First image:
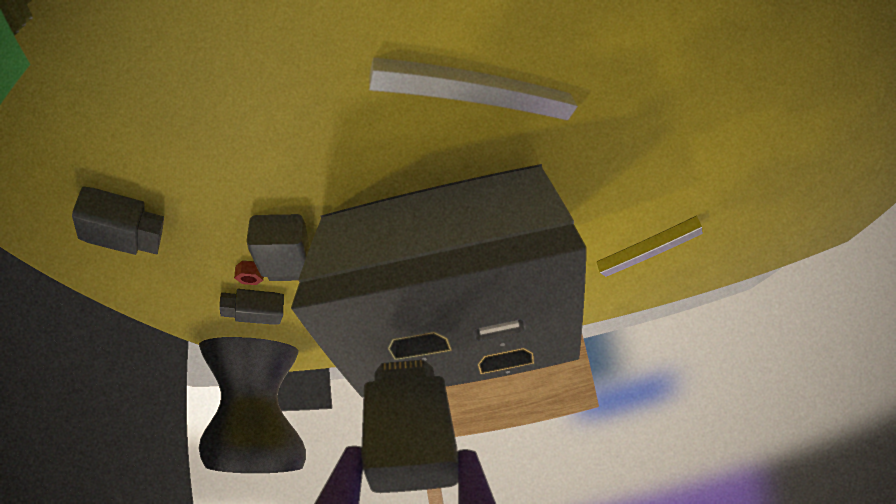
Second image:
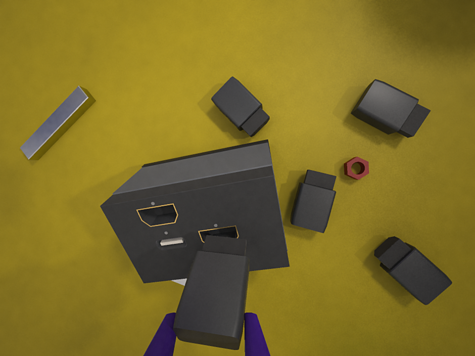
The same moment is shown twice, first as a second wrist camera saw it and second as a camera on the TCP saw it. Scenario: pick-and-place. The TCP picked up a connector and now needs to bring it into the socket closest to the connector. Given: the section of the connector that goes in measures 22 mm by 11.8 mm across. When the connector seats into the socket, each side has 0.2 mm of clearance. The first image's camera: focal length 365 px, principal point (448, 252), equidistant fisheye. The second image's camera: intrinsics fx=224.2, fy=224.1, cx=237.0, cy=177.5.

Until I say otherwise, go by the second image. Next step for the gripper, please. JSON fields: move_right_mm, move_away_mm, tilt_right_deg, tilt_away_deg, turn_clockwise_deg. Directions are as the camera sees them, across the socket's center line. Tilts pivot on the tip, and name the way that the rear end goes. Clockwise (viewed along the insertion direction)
{"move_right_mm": -4.9, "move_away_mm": 4.6, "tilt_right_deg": 3, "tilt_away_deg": -13, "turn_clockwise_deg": -13}
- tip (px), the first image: (404, 372)
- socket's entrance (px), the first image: (418, 345)
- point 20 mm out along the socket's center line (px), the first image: (418, 391)
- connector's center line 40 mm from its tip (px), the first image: (411, 462)
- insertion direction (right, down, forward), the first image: [-0.06, -0.63, 0.78]
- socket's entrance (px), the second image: (219, 236)
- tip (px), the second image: (226, 243)
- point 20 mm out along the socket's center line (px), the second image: (214, 262)
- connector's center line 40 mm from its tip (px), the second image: (210, 322)
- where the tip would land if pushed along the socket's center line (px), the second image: (228, 232)
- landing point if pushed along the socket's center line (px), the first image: (404, 351)

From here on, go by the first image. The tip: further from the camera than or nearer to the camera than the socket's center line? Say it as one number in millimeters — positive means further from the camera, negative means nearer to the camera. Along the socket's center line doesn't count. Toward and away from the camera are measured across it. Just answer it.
4.1

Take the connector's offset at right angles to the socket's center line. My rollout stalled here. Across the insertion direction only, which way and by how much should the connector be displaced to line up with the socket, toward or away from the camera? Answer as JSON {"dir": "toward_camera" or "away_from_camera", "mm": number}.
{"dir": "toward_camera", "mm": 4.1}
